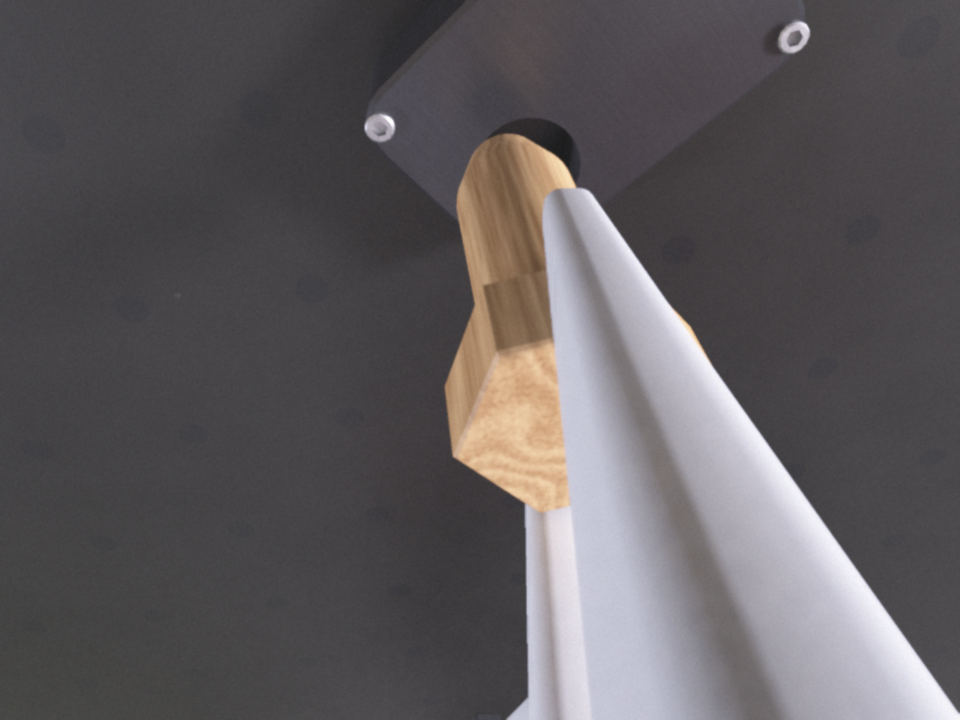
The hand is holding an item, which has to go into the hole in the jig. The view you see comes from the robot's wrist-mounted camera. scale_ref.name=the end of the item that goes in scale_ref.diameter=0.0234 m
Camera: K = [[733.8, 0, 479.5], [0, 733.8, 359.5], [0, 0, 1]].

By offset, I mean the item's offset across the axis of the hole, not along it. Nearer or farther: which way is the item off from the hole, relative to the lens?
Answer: Nearer
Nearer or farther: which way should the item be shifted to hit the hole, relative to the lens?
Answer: Farther
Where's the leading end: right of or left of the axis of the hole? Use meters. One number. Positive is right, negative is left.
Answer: -0.0049
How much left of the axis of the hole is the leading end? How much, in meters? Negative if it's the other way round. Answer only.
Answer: +0.0049
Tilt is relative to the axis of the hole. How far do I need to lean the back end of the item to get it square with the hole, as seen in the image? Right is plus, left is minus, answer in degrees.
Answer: -3°
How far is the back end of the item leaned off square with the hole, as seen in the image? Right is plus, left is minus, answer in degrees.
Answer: 3°
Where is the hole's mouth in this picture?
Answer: [527, 169]
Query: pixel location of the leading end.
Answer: [505, 170]
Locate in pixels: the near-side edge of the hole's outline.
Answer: [517, 119]
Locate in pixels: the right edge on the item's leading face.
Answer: [542, 160]
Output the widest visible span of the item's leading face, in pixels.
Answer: 76 px
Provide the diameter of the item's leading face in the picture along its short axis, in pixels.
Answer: 68 px
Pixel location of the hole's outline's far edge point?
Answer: [537, 214]
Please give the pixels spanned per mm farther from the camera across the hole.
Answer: 3.8
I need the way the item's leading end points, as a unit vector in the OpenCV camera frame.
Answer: [-0.12, -0.64, 0.76]
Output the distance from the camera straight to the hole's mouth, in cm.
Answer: 18.1 cm
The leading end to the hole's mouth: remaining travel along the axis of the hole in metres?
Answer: 0.0177 m
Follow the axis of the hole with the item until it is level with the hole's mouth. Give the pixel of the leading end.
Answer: [498, 135]
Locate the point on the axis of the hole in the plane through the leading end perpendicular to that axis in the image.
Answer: [536, 205]
